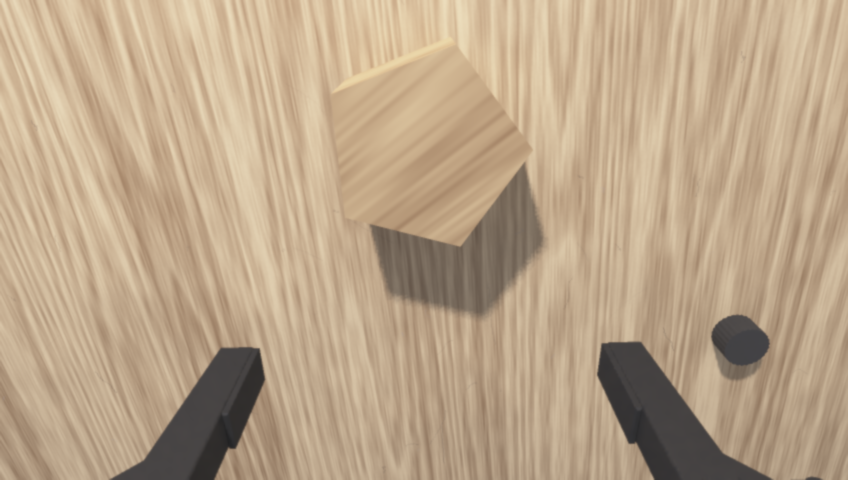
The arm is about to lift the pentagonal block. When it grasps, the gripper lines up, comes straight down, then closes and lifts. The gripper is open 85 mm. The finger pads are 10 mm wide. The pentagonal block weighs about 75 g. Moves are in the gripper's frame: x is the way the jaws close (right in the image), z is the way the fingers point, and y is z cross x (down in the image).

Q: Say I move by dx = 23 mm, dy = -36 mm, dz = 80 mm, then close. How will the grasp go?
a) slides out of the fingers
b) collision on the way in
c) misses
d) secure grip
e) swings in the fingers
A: b
